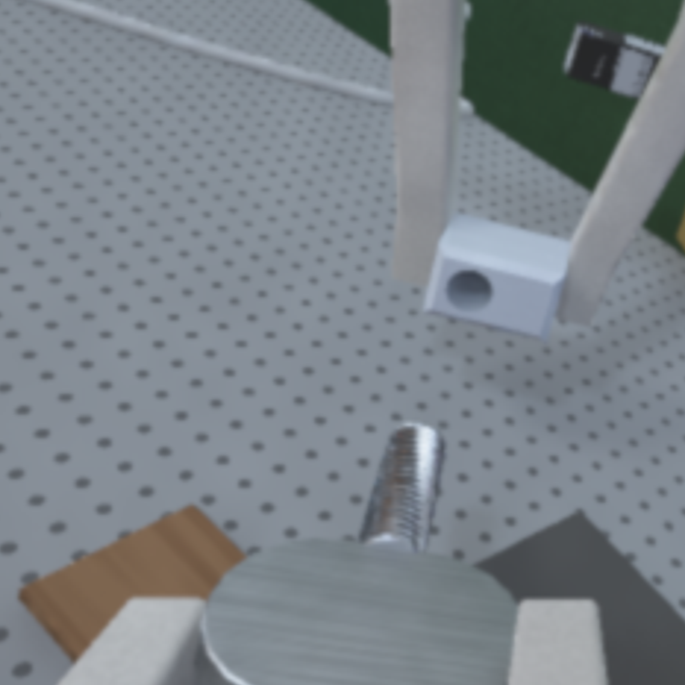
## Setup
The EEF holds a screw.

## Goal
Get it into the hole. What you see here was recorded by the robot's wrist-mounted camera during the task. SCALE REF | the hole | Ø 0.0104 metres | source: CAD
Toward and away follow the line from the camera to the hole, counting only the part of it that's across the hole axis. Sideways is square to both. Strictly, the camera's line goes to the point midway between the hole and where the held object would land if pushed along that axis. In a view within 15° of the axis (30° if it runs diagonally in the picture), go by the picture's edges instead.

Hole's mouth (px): (469, 291)
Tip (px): (416, 446)
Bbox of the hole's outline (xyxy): [446, 270, 492, 311]
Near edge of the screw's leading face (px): (425, 422)
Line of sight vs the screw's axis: 34°
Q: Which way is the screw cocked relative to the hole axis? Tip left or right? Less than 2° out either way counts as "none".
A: Left
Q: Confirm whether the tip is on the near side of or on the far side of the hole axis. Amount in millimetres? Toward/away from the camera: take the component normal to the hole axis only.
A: Far side, 4 mm
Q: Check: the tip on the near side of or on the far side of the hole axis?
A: Far side
